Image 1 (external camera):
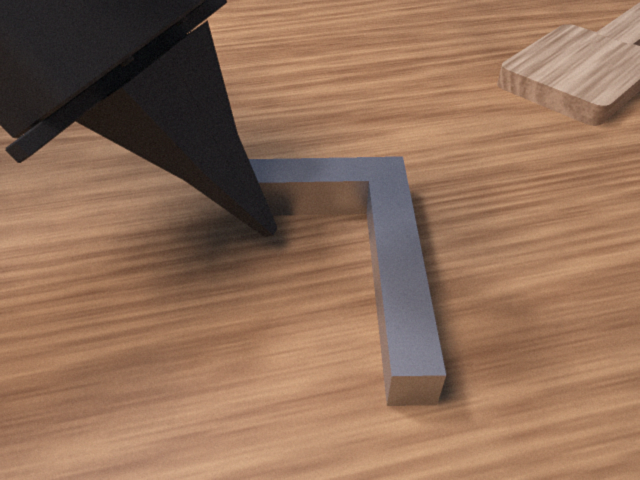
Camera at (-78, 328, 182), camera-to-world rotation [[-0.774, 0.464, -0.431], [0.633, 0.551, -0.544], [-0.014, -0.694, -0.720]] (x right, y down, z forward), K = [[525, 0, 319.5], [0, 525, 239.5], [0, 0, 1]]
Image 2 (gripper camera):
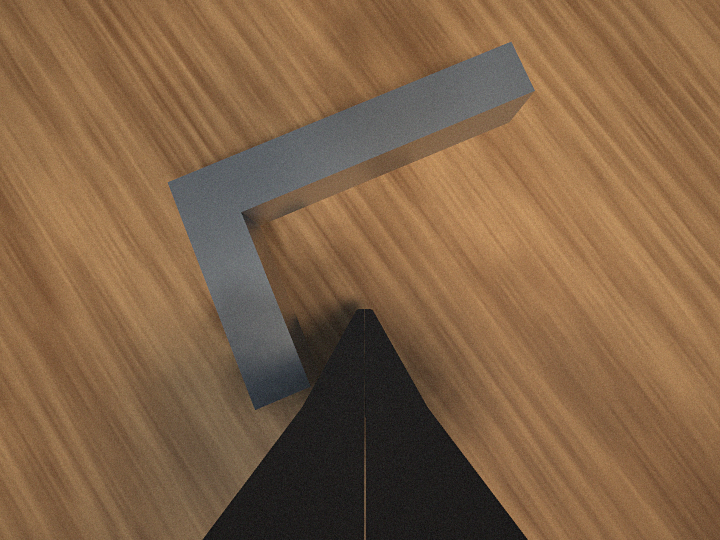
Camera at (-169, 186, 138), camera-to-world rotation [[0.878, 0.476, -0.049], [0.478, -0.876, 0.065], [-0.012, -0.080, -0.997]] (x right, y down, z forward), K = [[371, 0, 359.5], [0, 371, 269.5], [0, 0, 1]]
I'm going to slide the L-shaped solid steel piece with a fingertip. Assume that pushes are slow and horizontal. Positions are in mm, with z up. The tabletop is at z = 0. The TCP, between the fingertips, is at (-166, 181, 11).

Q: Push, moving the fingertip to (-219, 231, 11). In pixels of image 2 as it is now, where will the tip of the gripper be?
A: (300, 119)

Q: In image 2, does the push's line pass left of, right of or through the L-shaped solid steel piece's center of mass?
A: Through it

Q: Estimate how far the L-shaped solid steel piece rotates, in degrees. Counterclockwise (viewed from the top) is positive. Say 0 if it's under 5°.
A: 0
